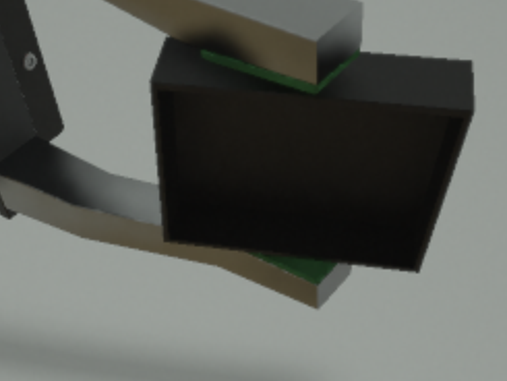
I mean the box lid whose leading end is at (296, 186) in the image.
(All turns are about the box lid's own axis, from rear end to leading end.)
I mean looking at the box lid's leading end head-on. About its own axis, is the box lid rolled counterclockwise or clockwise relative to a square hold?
clockwise

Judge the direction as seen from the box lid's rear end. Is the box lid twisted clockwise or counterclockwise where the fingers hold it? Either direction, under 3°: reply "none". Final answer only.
counterclockwise

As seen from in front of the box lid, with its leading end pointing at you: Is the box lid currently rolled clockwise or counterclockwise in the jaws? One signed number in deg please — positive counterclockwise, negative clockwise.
-6.8

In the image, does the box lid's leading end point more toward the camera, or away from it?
toward
